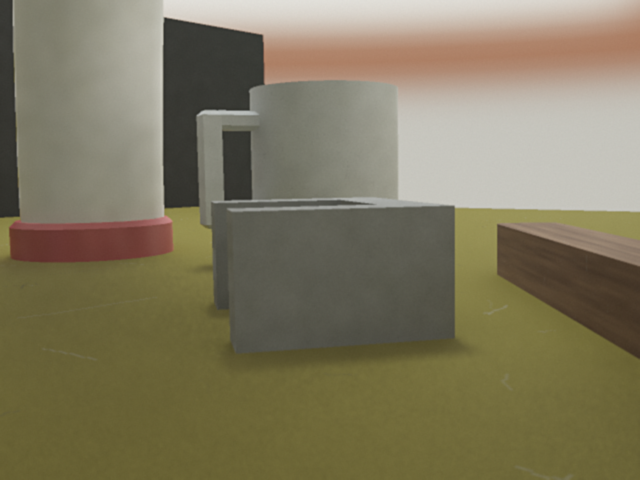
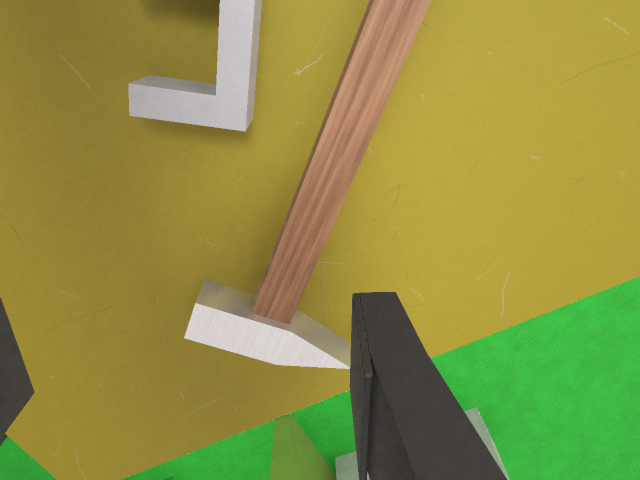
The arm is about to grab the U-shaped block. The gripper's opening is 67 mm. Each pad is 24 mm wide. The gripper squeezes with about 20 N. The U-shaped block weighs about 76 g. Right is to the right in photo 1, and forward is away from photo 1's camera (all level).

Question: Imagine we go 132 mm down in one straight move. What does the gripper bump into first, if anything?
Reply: Nothing
